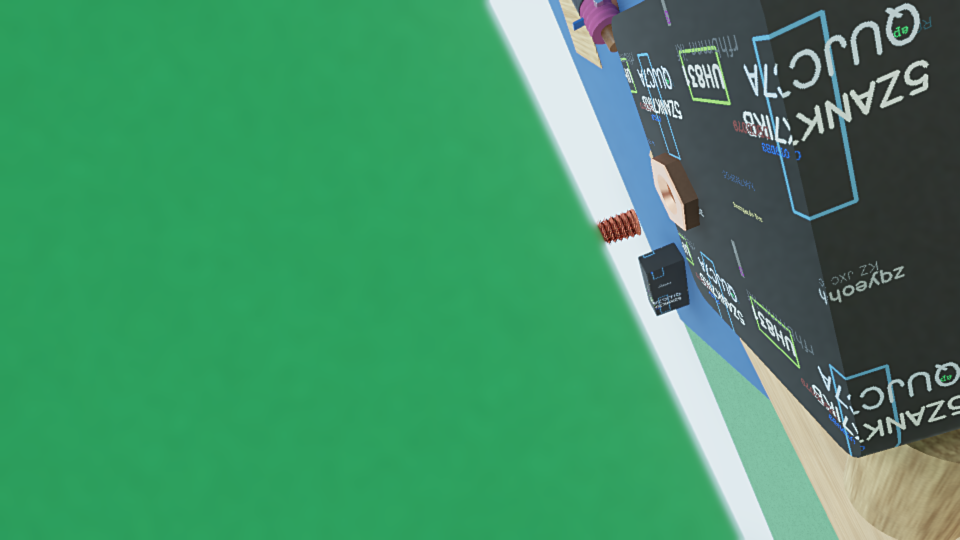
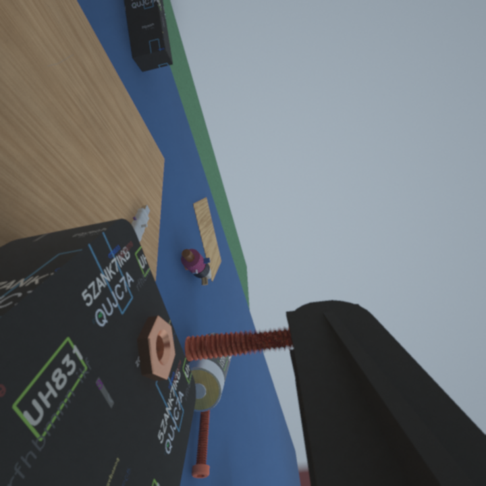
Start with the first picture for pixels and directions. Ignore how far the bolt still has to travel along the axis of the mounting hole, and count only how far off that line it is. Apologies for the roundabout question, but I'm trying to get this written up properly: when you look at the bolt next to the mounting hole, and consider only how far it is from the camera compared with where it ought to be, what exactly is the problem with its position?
It's too close to the camera

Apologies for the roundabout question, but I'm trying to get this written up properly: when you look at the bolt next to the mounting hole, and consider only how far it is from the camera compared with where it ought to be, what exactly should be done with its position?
Move it farther from the camera

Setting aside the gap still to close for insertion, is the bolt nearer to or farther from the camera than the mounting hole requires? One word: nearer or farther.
nearer

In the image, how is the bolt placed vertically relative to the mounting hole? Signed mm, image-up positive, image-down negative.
-4 mm

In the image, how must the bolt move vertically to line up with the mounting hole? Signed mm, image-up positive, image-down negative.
+4 mm

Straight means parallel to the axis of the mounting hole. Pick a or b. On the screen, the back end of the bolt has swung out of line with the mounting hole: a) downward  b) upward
b

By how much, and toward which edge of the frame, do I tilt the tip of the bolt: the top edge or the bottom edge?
5° toward the top edge
